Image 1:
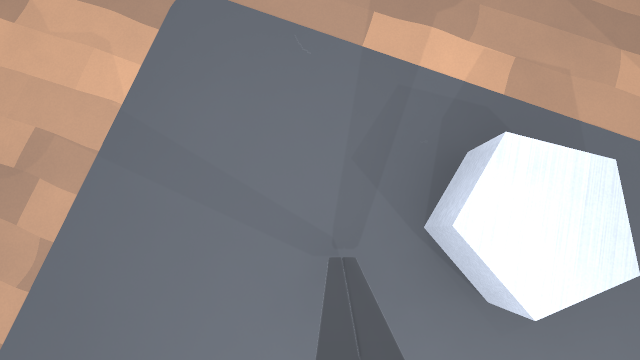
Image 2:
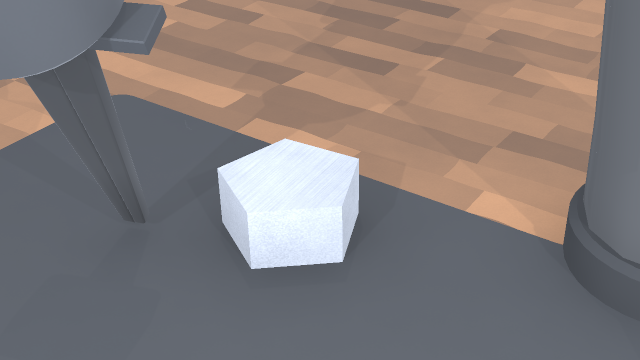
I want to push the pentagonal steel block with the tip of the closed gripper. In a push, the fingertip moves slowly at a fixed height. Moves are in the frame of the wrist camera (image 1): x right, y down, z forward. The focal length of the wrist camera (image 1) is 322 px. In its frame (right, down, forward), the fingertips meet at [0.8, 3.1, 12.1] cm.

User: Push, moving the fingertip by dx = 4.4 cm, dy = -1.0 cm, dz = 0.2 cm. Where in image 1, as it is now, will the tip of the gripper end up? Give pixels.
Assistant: [457, 234]

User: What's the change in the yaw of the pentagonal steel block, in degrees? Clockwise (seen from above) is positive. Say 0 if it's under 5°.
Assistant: 0
